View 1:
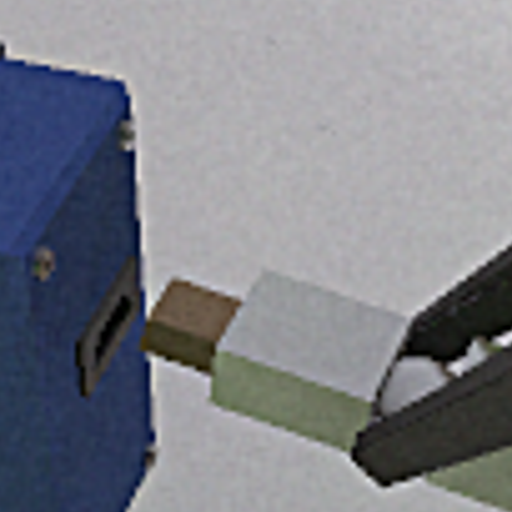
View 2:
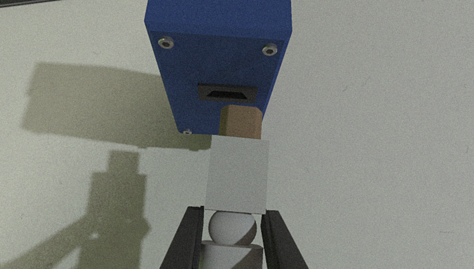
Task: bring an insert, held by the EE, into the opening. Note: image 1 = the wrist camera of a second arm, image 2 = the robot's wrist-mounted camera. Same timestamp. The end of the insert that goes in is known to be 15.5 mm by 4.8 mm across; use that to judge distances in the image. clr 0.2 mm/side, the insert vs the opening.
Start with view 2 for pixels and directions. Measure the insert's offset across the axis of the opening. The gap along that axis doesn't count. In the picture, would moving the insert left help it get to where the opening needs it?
Yes

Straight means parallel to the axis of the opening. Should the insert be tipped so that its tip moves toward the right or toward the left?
Its tip should move toward the left.

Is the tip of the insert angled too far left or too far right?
Too far right

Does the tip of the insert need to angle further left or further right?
Further left

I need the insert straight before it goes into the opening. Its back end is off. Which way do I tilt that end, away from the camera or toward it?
Toward the camera.

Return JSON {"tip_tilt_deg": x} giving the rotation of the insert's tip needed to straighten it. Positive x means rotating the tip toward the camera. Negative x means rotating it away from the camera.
{"tip_tilt_deg": -7}

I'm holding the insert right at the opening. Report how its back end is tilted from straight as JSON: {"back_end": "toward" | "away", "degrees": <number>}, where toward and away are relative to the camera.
{"back_end": "away", "degrees": 7}
